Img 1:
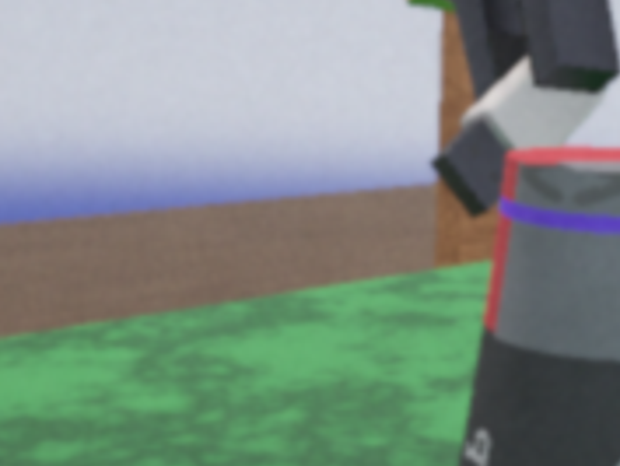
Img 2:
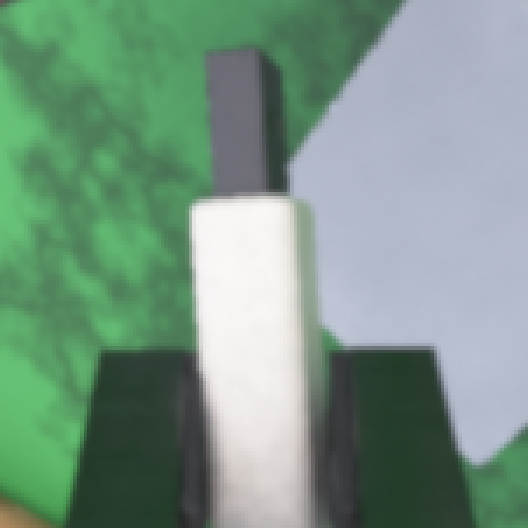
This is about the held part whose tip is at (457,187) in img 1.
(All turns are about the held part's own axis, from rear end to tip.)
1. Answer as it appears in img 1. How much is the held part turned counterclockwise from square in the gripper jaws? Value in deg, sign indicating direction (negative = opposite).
-10
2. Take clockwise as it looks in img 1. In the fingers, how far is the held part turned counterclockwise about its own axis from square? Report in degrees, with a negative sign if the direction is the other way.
-10
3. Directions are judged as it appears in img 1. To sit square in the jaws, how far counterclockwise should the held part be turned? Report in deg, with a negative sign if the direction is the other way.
+10
